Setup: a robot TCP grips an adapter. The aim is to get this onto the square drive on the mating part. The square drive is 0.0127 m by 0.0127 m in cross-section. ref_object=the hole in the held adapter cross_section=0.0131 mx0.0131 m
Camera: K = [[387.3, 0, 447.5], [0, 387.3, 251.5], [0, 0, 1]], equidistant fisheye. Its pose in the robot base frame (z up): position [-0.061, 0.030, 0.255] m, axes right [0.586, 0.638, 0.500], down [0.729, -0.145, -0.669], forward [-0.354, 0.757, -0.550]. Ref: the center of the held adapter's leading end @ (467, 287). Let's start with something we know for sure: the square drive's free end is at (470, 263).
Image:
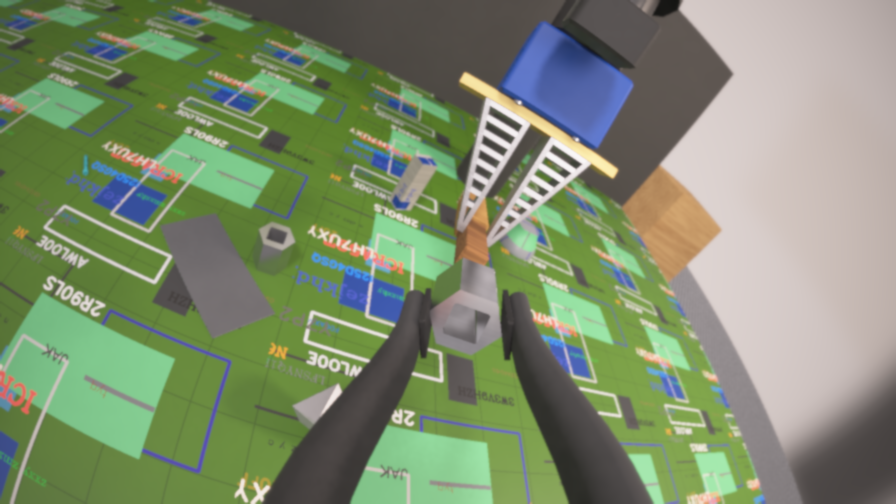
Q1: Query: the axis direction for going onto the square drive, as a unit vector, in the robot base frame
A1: [-0.57, 0.79, -0.23]
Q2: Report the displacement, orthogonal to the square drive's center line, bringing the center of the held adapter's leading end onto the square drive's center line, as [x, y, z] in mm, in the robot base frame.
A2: [1.4, 0.9, -0.4]
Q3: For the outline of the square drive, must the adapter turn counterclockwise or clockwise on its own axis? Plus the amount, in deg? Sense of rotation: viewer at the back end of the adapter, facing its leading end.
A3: 8.7° clockwise
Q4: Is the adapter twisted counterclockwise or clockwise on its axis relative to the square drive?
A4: Counterclockwise
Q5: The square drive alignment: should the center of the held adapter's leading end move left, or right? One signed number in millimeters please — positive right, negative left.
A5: 1.2
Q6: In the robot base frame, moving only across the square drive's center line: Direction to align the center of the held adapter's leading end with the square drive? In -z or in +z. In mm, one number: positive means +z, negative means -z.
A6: -0.4
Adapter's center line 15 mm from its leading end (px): (466, 306)
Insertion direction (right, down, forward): [0.06, -0.38, 0.92]
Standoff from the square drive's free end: 26.8 mm
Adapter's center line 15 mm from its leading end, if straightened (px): (467, 306)
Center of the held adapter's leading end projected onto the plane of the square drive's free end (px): (468, 260)
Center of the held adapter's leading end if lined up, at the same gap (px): (470, 290)
